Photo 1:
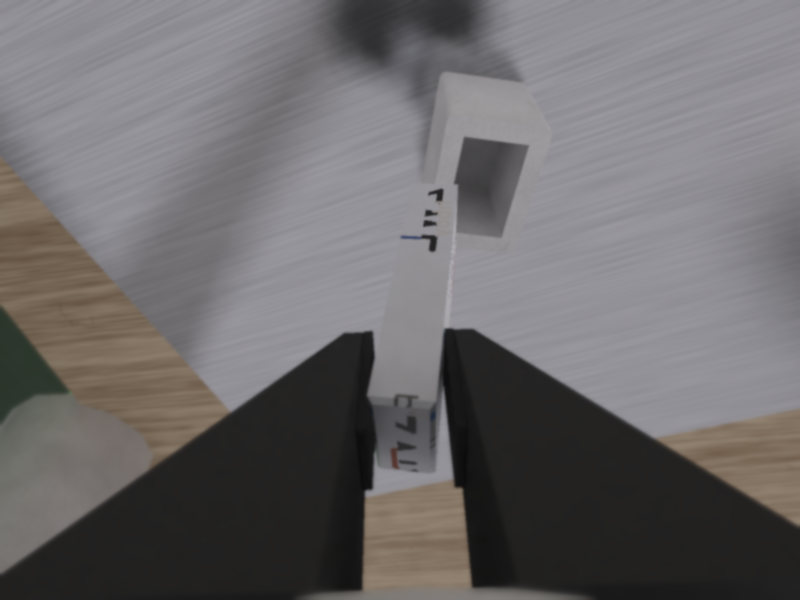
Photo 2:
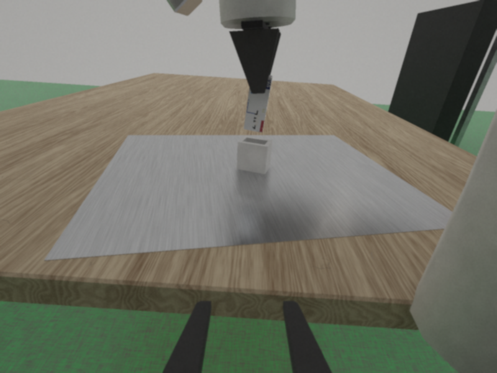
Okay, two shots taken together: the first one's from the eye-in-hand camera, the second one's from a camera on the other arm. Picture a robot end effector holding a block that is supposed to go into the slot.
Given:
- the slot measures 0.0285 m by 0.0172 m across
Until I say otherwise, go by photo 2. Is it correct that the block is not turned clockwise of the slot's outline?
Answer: Yes
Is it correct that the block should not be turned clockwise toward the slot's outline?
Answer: No
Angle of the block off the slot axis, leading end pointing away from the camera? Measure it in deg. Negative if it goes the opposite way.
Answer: 8
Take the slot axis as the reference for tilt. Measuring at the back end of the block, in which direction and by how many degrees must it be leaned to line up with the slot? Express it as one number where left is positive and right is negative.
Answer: +5°
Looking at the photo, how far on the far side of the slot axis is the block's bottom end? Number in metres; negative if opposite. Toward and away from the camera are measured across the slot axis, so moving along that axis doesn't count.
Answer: -0.0139
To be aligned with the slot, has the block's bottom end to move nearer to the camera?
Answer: No
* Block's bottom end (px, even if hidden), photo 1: (434, 220)
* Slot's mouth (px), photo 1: (483, 190)
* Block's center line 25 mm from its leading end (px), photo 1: (424, 290)
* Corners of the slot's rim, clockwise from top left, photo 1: (463, 136), (529, 145), (501, 238), (443, 231)
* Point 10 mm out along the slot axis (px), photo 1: (488, 208)
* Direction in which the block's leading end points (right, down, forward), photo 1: [0.13, -0.70, 0.70]
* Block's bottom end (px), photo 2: (253, 129)
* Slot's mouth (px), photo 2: (255, 141)
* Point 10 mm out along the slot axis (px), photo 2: (255, 133)
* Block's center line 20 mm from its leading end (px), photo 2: (256, 112)
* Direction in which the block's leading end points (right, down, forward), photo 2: [-0.13, 0.80, 0.59]
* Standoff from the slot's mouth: 0.0183 m
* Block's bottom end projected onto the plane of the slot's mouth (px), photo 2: (252, 144)
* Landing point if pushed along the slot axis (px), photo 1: (431, 185)
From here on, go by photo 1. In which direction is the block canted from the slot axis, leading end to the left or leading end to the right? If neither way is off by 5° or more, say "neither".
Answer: Right
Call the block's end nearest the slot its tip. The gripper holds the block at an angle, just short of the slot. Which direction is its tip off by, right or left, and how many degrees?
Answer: Right, 8 degrees
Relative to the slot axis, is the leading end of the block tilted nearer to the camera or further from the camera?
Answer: Nearer
